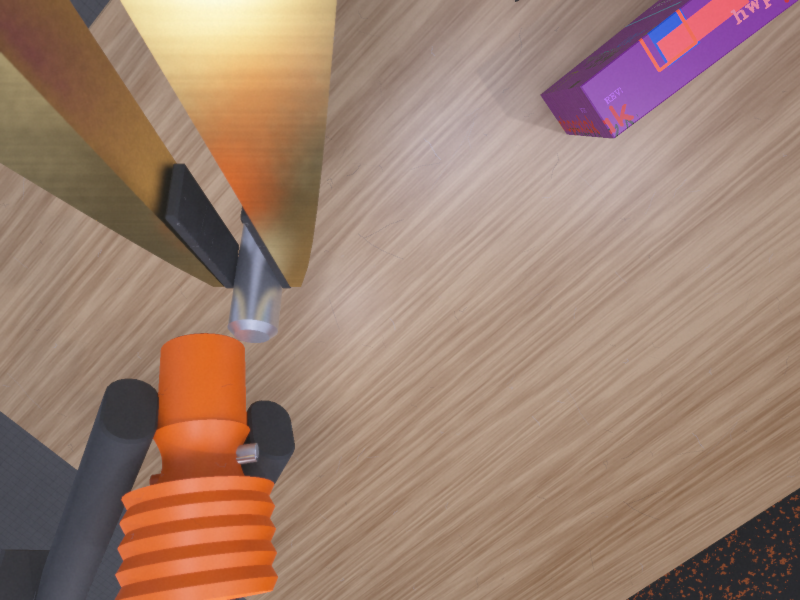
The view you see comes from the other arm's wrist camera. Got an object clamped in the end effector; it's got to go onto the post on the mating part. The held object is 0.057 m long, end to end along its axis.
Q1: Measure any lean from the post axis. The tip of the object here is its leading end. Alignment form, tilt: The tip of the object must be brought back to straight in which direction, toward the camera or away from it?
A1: The tip must be brought back 4° toward the camera.
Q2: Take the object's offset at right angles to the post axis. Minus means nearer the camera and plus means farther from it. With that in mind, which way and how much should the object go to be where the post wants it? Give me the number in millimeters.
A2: -8.8 mm
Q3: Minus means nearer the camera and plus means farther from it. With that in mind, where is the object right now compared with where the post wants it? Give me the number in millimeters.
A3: +8.8 mm
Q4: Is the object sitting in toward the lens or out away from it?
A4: out
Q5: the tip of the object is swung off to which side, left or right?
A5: left
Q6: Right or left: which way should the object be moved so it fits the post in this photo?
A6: right
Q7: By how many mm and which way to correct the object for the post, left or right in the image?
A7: 11.0 mm right
